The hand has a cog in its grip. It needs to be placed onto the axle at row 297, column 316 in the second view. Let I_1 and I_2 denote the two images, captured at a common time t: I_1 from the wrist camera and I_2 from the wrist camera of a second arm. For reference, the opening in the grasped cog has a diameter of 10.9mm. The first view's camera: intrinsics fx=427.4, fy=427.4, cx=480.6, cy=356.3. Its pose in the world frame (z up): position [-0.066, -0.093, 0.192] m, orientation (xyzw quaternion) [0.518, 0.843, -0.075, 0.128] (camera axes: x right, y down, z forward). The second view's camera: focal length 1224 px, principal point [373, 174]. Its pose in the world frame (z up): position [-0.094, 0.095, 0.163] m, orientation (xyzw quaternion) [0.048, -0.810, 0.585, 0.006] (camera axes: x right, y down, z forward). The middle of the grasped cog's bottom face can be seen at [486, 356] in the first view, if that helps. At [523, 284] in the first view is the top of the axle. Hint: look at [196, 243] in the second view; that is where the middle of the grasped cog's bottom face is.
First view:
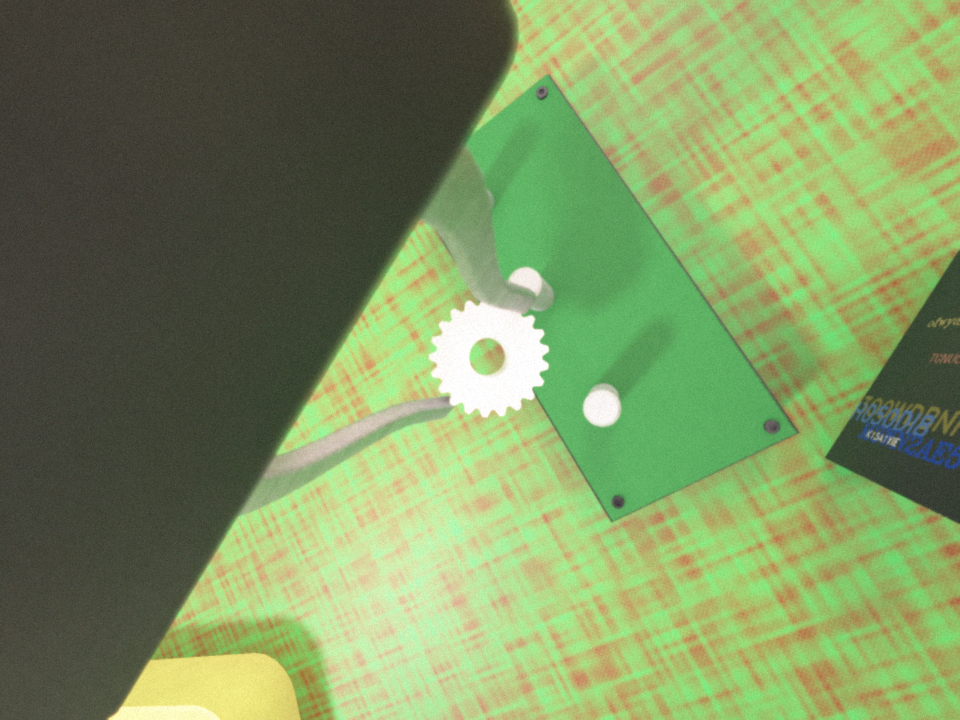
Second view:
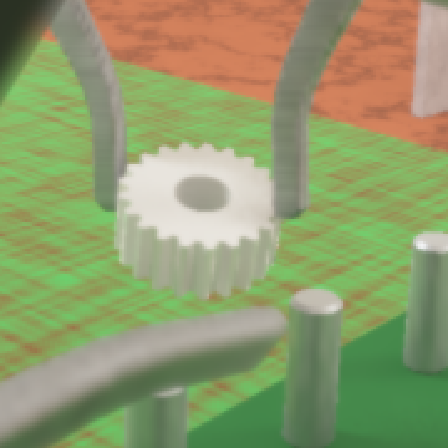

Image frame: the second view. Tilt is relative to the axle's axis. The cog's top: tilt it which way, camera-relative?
Away from the camera.

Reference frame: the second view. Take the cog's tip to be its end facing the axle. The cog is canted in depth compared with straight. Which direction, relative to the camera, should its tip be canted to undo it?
Toward the camera
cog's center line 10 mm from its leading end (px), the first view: [488, 357]
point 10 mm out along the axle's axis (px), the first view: [516, 278]
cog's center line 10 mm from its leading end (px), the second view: [201, 203]
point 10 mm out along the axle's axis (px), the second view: [319, 250]
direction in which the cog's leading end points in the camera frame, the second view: [-0.19, 0.78, 0.60]
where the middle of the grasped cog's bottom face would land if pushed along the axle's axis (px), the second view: [195, 290]
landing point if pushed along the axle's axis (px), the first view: [495, 356]

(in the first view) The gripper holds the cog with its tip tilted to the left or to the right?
The tip is tilted to the left.

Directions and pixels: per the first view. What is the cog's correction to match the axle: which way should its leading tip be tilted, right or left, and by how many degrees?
Right, 20.0 degrees
